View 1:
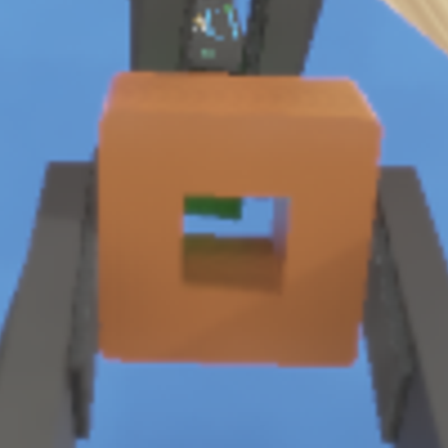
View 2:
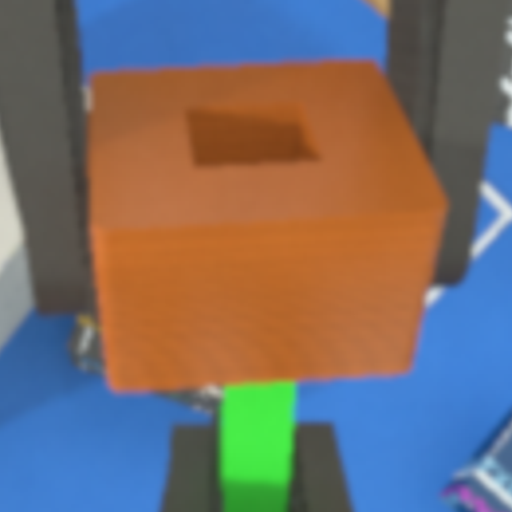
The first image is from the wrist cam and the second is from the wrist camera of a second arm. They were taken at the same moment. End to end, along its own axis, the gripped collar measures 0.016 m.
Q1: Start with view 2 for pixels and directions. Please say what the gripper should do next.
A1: Turn the gripped collar 6.2 degrees clockwise, as seen from its tail end. Shift the gripped collar 0.0015 m right. Then push it straight on.

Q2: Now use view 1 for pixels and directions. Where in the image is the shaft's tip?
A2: [214, 190]

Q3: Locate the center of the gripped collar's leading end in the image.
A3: [228, 191]

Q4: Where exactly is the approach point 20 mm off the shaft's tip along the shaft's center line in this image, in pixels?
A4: [220, 264]

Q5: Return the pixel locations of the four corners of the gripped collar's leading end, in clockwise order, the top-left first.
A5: [110, 70], [358, 78], [336, 302], [109, 295]

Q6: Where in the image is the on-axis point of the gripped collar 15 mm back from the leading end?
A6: [234, 243]

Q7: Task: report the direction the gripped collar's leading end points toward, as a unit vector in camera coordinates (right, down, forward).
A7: [0.00, -0.40, 0.92]

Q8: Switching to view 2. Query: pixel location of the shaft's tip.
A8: [261, 297]

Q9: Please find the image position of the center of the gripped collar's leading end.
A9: [245, 294]

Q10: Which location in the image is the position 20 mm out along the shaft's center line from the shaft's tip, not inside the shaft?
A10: [270, 79]

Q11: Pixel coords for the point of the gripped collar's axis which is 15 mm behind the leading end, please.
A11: [250, 139]

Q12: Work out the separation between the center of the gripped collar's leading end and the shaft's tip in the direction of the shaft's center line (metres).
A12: 0.0004 m

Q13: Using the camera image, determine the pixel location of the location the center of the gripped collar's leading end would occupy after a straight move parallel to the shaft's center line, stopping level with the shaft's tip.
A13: [245, 297]

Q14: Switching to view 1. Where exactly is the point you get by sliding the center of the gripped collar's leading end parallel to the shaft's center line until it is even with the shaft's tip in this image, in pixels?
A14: [228, 190]
